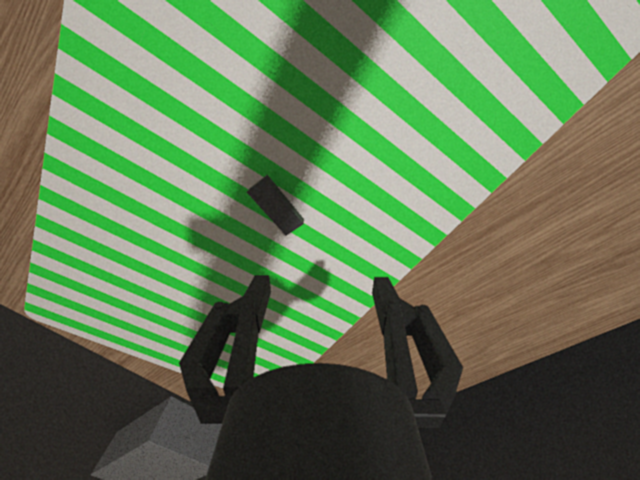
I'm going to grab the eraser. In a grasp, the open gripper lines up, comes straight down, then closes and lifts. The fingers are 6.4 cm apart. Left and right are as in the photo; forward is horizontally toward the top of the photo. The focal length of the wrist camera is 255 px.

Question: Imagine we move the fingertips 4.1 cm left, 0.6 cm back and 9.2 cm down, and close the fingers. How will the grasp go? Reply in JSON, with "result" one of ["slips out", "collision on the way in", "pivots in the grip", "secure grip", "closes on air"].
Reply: {"result": "closes on air"}

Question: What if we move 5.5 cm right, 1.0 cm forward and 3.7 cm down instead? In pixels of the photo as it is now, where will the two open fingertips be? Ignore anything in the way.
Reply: [353, 241] and [441, 242]

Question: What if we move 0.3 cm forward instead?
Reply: [269, 279] and [373, 281]

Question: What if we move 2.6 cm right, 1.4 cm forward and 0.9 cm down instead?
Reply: [312, 257] and [414, 258]

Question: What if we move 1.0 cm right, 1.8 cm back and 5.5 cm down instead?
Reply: [295, 258] and [371, 259]
